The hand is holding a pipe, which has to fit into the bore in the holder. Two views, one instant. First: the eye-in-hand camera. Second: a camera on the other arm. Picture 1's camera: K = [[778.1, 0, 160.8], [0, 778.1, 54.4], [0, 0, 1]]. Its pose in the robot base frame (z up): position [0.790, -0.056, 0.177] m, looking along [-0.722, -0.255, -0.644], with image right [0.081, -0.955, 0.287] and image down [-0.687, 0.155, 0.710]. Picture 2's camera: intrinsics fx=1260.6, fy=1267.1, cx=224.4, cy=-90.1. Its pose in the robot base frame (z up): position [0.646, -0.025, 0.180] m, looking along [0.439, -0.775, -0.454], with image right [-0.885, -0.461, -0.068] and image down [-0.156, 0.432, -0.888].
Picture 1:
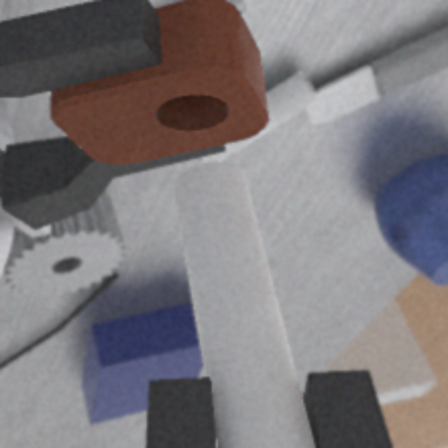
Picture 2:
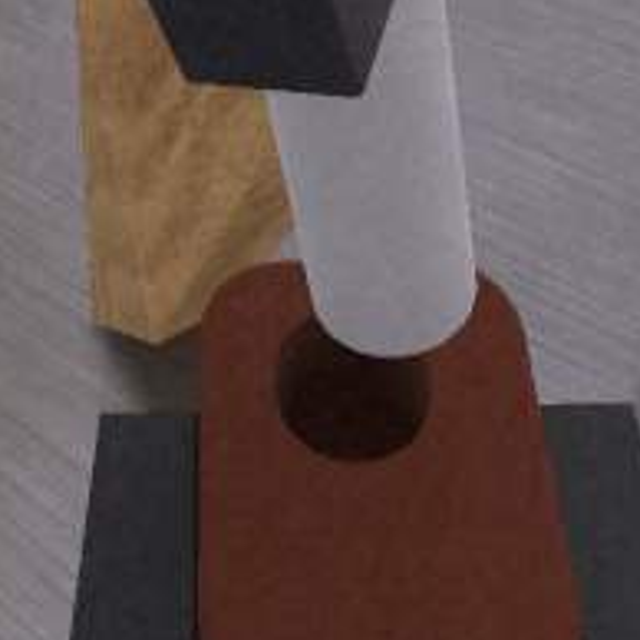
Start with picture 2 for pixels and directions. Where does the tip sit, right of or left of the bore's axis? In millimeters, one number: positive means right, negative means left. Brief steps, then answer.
Tip at [393, 286], bore at [352, 382]
Gap along the axis ≈ 13.5 mm
Pushed straight in, it lands at [381, 366]
Its miss has a component of 27.2 px right
Scale that way ≈ 11.61 px/mm
Offset = 27.2 / 11.61 = 2.3 mm
So: 2.3
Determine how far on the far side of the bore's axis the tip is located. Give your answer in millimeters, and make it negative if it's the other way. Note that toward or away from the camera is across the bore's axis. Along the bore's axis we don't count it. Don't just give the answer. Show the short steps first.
Picture 2: tip at [393, 286], bore at [352, 382]
Picture 1: tip at [209, 184], bore at [192, 113]
Let g be the gap along the axis, d the offset away from picture 2's camera, and s the offset to the right in picture 2
s ≈ 2.3 mm
In picture 2 it looks 7.7 mm out along the axis: 0.44 g + 0.9 d - 0.02 s = 7.7
In picture 1 it looks 12.9 mm out along the axis: 0.88 g - 0.04 d + 0.48 s = 12.9
Solving: g = 13.5 mm, d = 2.0 mm
So: 2.0
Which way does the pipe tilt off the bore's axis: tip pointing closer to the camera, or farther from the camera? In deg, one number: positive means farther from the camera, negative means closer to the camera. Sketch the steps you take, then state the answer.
Tip at [393, 286]
10 mm back along its center line: [378, 200]
If it were straight, that would be at [403, 216]
The difference has a component of 14.1 px farther from the camera
At about 11.35 px/mm, that's 14.1 / 11.35 = 1.2 mm
Its back end leans asin(1.2 / 10) = 7° that way, so its tip points closer to the camera
So: -7
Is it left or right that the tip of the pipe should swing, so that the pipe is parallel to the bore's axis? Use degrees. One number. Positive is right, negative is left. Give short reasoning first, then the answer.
Tip at [393, 286]
10 mm back along its center line: [378, 200]
If it were straight, that would be at [403, 216]
The difference has a component of 26.4 px left
At about 13.43 px/mm, that's 26.4 / 13.43 = 2.0 mm
Its back end leans asin(2.0 / 10) = 12° that way, so its tip points right
So: -12
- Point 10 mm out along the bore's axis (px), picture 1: [195, 162]
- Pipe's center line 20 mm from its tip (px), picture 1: [231, 284]
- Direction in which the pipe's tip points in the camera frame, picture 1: [-0.13, -0.69, 0.71]
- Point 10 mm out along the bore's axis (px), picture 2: [358, 324]
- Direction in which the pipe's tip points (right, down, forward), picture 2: [0.18, 0.81, 0.55]
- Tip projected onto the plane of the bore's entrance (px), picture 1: [204, 118]
